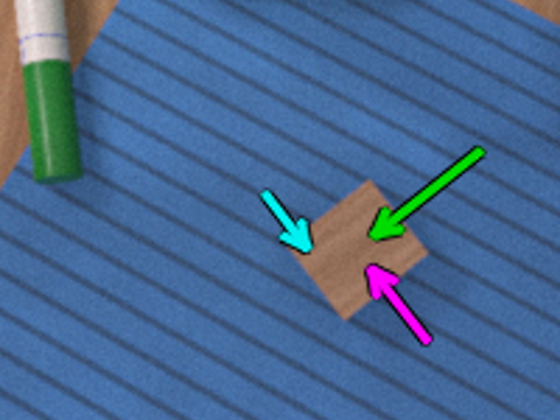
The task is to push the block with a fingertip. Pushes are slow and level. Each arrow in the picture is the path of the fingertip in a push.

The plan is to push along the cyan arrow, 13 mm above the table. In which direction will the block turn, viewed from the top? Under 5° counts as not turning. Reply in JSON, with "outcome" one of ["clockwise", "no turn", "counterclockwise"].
{"outcome": "counterclockwise"}

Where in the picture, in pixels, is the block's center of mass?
(356, 250)
